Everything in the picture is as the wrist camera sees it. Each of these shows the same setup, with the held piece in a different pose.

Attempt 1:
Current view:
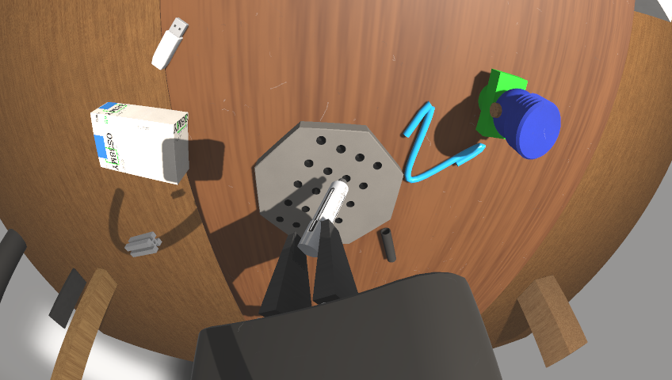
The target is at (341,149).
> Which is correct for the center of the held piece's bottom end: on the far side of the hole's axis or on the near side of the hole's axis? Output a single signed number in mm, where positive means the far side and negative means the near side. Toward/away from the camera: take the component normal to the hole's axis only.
12.6

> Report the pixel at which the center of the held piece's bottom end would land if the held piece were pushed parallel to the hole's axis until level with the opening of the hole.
(340,162)

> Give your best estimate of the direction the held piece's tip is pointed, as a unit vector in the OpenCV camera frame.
[0.35, -0.70, 0.62]

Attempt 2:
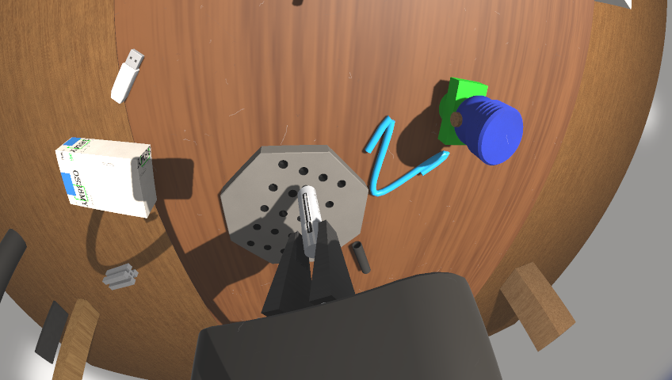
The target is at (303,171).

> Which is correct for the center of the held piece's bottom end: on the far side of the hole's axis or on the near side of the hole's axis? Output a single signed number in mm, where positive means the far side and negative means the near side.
7.2

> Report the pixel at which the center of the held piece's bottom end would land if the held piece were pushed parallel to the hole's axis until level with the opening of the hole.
(304,178)

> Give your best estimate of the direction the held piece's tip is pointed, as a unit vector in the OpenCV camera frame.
[-0.19, -0.62, 0.76]

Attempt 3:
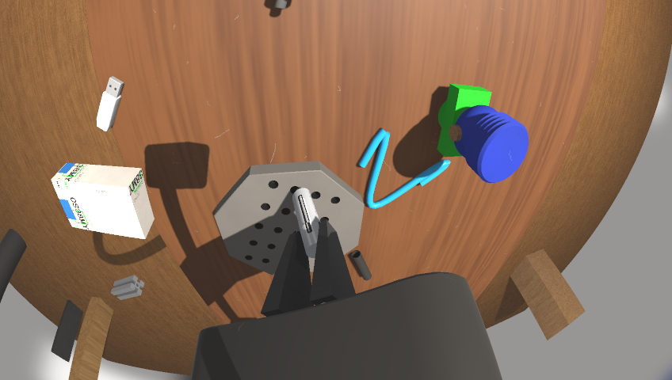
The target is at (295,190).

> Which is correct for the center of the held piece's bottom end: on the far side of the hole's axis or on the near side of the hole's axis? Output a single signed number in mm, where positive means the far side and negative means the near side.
0.1

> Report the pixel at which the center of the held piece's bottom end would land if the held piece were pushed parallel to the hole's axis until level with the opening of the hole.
(299,189)

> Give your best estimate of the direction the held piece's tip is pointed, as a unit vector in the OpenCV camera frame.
[-0.28, -0.58, 0.77]

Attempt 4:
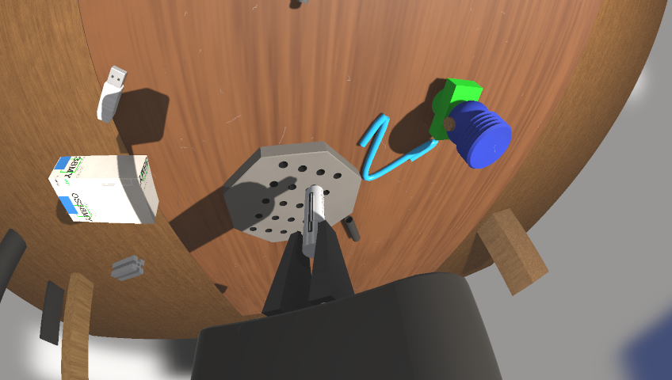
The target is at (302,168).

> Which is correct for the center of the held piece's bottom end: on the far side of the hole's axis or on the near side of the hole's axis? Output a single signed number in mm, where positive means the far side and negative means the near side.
-1.9

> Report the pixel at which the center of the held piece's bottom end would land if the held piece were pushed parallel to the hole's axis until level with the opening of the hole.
(308,165)

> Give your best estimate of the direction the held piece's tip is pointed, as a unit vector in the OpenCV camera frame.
[-0.06, -0.62, 0.78]

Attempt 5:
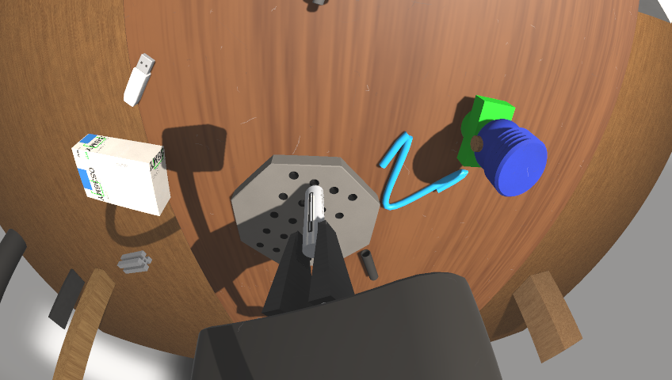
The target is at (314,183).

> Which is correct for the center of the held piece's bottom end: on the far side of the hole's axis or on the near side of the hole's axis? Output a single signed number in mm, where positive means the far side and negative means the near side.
0.0

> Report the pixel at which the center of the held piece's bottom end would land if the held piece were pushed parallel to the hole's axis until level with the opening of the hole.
(314,183)

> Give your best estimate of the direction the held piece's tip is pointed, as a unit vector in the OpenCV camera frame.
[-0.06, -0.62, 0.78]

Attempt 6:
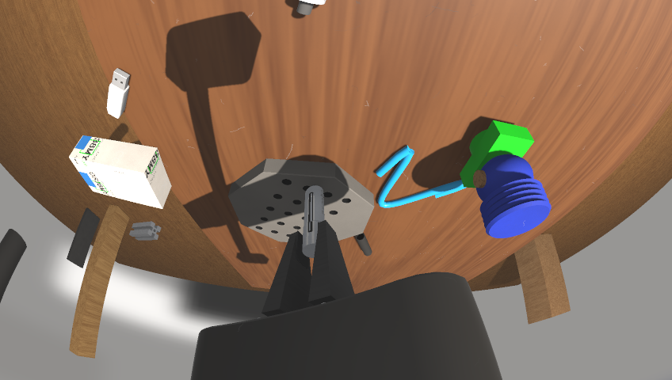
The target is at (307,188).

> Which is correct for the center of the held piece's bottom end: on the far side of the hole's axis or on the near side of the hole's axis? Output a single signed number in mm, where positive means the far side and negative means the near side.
-3.6

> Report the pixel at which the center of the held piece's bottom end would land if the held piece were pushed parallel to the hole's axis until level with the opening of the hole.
(314,186)

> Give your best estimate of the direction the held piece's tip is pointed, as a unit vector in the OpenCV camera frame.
[-0.06, -0.62, 0.78]

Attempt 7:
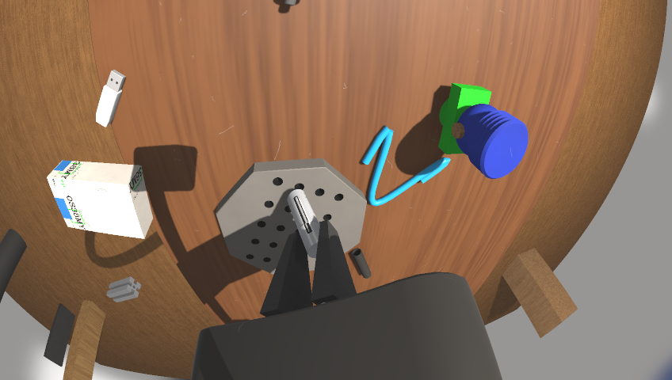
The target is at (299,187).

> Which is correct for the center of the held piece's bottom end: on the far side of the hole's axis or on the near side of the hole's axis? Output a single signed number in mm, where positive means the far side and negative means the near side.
2.6

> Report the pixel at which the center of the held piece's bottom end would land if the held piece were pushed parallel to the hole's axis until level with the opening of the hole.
(293,190)

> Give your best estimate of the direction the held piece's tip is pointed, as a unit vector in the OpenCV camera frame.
[-0.36, -0.56, 0.75]

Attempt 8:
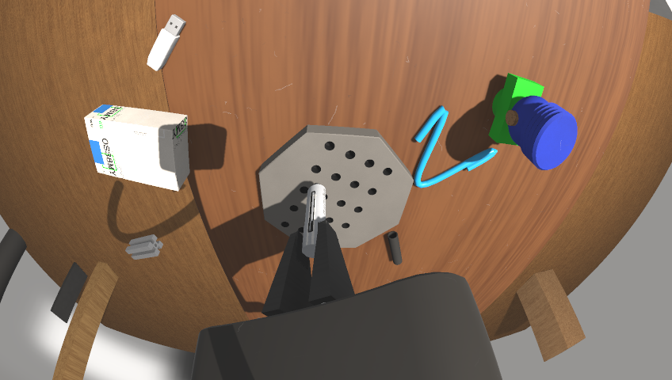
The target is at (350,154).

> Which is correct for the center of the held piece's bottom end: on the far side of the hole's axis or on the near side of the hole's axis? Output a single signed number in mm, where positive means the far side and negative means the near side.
19.1

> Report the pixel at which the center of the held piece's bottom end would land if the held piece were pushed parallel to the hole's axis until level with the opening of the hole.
(317,177)

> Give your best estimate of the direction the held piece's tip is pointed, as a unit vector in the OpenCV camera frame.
[-0.02, -0.65, 0.76]
